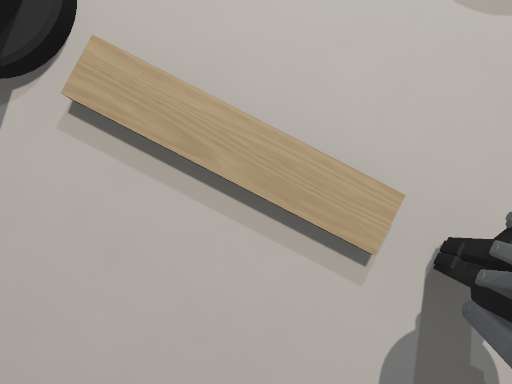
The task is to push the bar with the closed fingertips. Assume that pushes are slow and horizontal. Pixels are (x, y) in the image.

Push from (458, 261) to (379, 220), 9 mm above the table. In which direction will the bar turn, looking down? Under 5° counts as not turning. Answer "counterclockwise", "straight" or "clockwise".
straight
